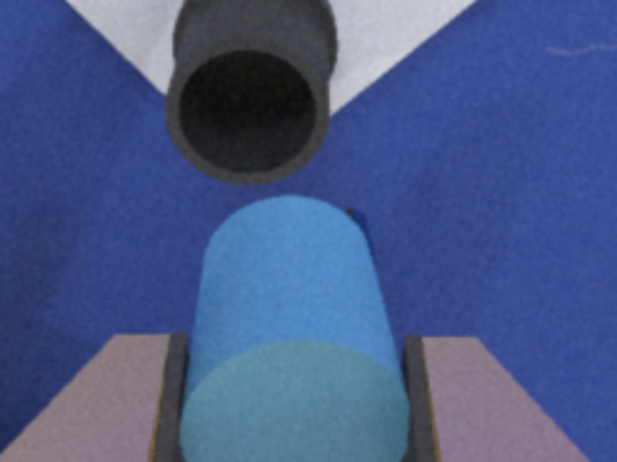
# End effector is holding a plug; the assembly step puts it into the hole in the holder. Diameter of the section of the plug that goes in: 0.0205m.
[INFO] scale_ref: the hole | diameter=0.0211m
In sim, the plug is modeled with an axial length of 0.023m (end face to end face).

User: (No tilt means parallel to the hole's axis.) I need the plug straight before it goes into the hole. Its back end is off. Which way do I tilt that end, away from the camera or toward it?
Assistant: Toward the camera.
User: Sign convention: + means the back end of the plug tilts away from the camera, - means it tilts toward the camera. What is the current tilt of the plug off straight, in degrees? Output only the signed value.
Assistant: +3
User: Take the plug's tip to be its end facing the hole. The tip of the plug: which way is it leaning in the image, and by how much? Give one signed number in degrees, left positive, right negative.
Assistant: 3°
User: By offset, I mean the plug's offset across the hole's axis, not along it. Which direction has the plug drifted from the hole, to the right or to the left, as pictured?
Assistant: It has drifted to the right.
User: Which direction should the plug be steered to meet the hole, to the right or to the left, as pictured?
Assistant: It should be steered to the left.
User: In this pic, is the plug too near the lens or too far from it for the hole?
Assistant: Too near
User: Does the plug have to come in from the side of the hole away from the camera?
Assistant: No
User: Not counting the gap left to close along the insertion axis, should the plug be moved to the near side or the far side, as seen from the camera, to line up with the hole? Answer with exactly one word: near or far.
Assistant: far
